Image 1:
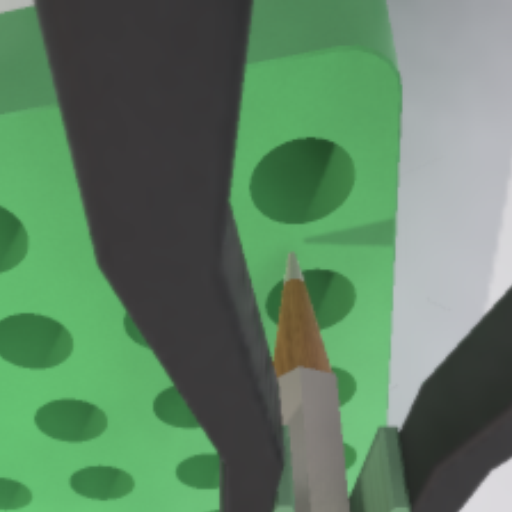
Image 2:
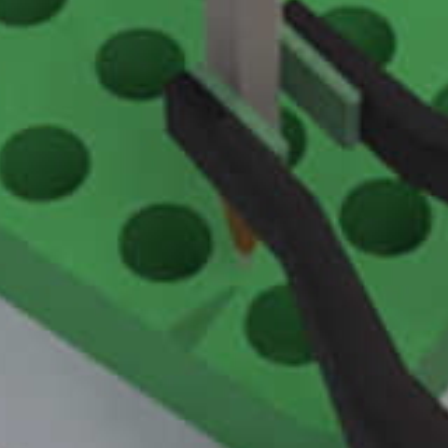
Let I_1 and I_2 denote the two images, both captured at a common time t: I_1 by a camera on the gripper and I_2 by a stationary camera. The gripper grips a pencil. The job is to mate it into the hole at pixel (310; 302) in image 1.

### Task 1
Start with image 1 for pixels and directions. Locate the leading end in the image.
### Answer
[291, 254]
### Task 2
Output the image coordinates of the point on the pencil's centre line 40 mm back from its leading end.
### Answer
[309, 476]
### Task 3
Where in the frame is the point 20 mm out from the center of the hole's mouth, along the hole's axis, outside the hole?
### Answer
[320, 398]
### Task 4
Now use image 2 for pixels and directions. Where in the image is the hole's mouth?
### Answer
[165, 242]
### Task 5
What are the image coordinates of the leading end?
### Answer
[245, 269]
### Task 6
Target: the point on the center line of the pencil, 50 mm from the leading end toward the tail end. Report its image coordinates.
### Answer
[243, 69]
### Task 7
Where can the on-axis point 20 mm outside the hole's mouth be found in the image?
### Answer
[160, 169]
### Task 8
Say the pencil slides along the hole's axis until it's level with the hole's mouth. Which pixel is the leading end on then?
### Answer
[245, 278]
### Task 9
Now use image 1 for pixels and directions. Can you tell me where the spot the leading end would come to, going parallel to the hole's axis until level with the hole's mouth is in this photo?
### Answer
[290, 242]
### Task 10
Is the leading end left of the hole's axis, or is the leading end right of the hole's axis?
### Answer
Left
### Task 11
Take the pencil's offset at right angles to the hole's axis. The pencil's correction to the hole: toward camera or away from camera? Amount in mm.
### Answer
Away from camera, 13.9 mm.
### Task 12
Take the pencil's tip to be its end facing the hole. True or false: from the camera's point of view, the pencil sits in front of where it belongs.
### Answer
True
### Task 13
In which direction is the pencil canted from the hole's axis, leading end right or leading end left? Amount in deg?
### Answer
Right, 0.5 degrees
